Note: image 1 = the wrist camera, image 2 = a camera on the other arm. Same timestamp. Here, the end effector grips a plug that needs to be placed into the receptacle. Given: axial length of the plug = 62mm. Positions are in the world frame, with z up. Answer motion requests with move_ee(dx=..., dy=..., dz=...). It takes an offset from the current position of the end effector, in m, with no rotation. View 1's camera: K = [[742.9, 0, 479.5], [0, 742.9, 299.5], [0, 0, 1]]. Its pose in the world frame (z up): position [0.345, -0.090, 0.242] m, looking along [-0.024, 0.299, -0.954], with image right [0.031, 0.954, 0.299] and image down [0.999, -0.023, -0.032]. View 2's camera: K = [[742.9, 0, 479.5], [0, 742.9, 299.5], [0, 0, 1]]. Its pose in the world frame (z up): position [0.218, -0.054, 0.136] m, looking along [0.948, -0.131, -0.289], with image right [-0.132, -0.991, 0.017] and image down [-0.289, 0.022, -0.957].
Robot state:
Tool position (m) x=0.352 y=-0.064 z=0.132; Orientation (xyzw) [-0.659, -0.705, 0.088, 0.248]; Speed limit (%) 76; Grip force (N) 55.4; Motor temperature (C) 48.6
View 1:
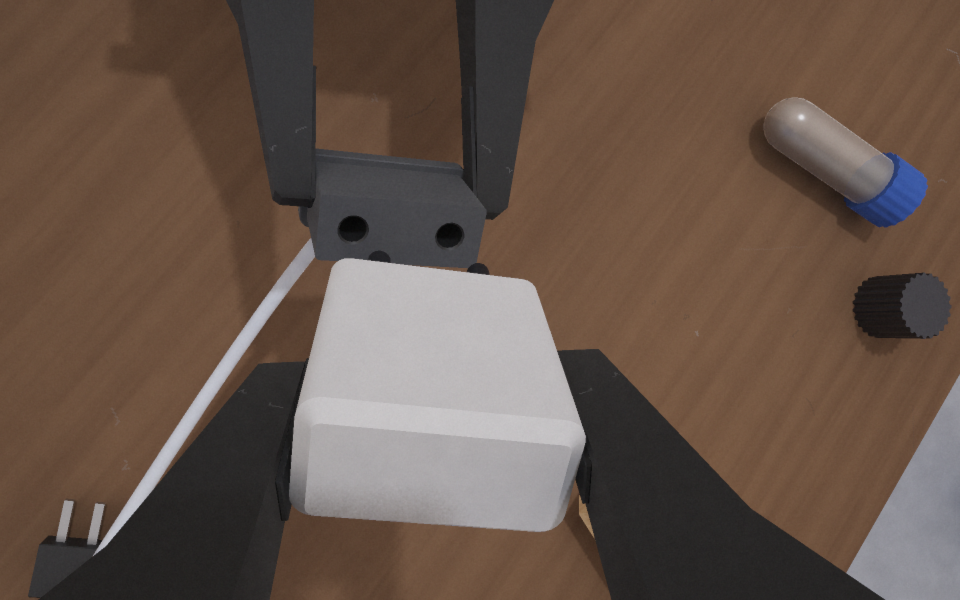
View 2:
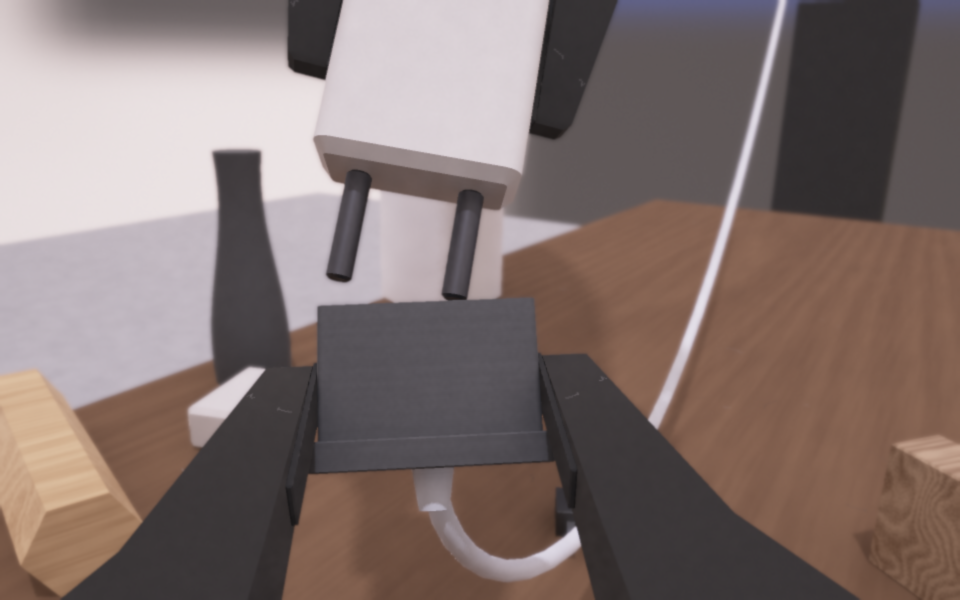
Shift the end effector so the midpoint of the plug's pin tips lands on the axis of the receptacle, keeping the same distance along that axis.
move_ee(dx=-0.004, dy=-0.005, dz=0.002)
